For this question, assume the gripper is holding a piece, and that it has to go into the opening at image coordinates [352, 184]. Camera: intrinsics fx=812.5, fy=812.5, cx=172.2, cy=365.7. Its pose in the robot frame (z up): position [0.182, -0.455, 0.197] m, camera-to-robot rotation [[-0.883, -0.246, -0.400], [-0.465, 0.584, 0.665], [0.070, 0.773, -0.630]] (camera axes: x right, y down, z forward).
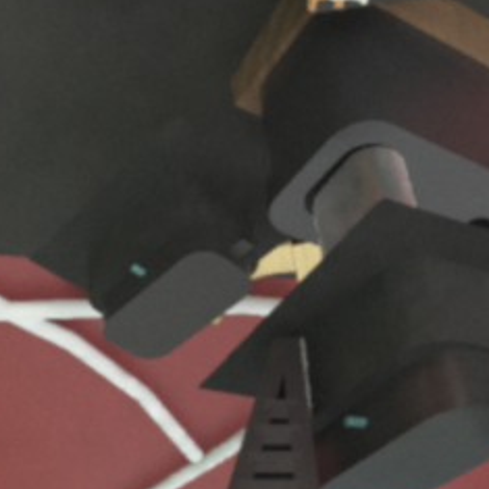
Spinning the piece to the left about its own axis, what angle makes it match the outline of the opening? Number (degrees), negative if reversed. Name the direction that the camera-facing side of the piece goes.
-3
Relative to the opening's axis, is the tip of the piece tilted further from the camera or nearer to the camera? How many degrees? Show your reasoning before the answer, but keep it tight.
Tip at [356, 183]
50 mm back along its center line: [407, 405]
If it were straight, that would be at [391, 401]
The difference has a component of 5.9 px further from the camera
At about 2.78 px/mm, that's 5.9 / 2.78 = 2.1 mm
Its rear end leans asin(2.1 / 50) = 2° that way, so its tip points nearer to the camera
Answer: 2° nearer
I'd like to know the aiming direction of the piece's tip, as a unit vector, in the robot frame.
[0.07, -0.14, -0.99]
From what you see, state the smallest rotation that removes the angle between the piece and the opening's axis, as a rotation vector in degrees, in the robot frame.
[0, 4, -1]
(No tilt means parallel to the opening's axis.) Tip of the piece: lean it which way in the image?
Right
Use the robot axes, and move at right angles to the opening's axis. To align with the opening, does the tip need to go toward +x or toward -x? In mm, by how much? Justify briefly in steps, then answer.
Move to the right ≈ -0.9 mm, along [-0.71, -0.70, 0.10]
Move further from the camera ≈ 13.0 mm, along [-0.71, 0.70, -0.11]
x: -0.9 × -0.71 + 13.0 × -0.71 = -8.6 mm
Answer: 8.6 mm -x
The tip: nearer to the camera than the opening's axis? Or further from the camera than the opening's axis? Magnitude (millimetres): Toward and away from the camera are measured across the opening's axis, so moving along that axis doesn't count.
13.0 mm nearer
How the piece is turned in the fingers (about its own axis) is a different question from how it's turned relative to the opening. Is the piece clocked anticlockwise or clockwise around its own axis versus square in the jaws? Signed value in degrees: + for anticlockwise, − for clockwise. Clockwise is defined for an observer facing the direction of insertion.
-25
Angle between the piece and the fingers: 4°
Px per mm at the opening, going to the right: 4.7
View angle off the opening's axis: 47°
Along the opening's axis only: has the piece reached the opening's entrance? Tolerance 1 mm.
No
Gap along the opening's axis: 12.0 mm
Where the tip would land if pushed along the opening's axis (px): [349, 141]
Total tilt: 4°
